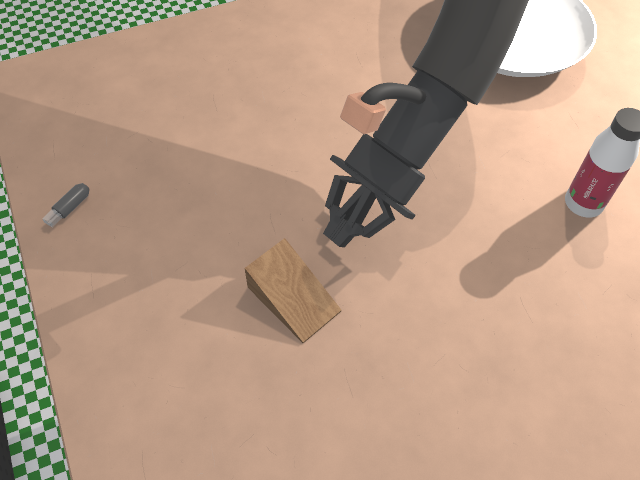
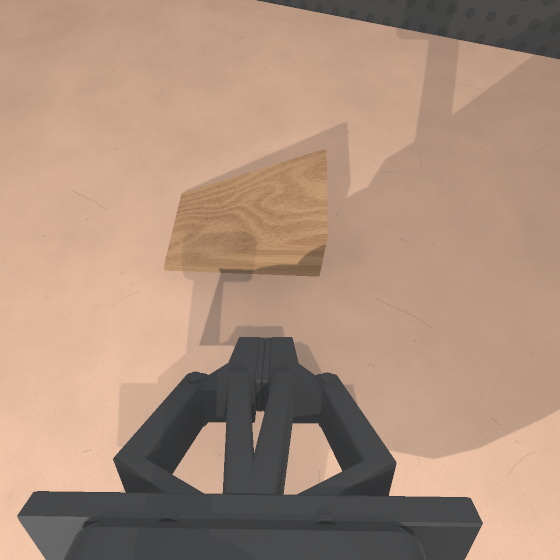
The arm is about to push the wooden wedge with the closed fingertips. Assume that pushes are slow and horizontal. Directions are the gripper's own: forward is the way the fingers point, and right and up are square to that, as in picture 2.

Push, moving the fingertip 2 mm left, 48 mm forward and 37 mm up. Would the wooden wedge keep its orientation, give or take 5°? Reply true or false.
true
